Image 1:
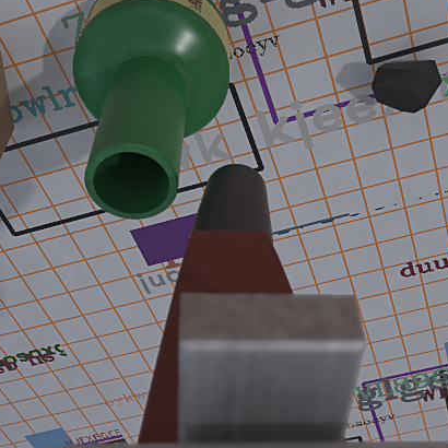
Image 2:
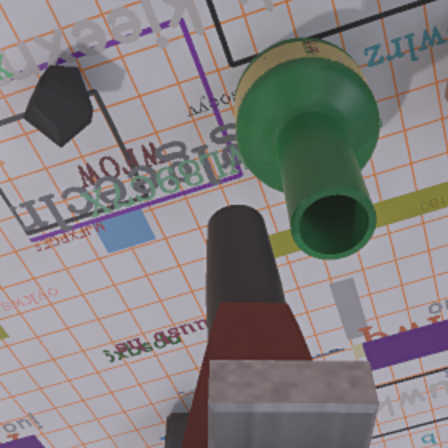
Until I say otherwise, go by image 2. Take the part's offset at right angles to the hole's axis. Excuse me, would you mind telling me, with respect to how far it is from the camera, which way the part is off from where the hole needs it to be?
Too near the camera
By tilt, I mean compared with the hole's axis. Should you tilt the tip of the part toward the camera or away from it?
away
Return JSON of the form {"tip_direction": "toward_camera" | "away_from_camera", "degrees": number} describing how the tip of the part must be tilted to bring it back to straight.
{"tip_direction": "away_from_camera", "degrees": 9}
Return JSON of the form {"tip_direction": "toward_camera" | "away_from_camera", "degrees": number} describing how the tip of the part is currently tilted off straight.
{"tip_direction": "toward_camera", "degrees": 9}
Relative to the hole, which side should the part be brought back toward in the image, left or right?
Right
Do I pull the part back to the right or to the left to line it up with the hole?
right
